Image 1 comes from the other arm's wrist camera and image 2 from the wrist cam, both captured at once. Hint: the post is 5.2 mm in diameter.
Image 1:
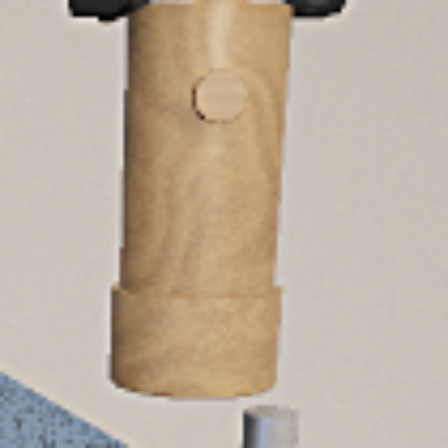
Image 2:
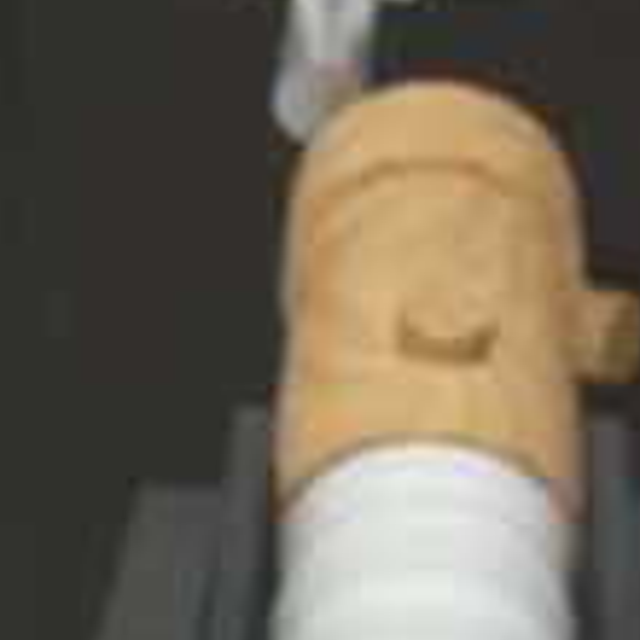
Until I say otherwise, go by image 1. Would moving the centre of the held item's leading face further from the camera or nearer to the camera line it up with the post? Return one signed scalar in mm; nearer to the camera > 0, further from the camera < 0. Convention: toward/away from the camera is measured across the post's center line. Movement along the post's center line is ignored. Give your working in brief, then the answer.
Image 1: leading end at [191, 382], post at [271, 411]
Image 2: leading end at [435, 213], post at [322, 103]
Let g be the gap along the axis, d the offset away from image 1's camera, and s the offset to the right in image 1
s ≈ -7.8 mm
In image 1 it looks 2.5 mm out along the axis: 0.98 g + 0.22 d + 0.01 s = 2.5
In image 2 it looks 5.2 mm out along the axis: 0.43 g + 0.9 d - 0.12 s = 5.2
Solving: g = 1.8 mm, d = 3.9 mm
Final answer: 3.9
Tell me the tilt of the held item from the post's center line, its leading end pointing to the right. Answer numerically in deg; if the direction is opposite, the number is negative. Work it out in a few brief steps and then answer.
Leading end at [191, 382]
30 mm back along its center line: [206, 60]
If it were straight, that would be at [206, 60]
The difference has a component of 0.0 px to the right
At about 11.01 px/mm, that's 0.0 / 11.01 = 0.0 mm
Its rear end leans asin(0.0 / 30) = 0° that way
Final answer: 0
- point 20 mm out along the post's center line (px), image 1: [286, 196]
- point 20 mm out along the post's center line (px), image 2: [300, 277]
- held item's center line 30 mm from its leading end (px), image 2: [427, 512]
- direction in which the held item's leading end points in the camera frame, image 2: [-0.06, -0.58, 0.81]
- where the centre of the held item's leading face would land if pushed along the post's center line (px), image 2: [436, 198]
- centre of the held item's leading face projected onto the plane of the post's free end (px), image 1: [191, 400]
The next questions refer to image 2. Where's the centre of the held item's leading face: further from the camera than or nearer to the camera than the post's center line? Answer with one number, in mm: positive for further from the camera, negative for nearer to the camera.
5.3
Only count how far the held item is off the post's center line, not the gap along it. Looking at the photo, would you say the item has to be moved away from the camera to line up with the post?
No
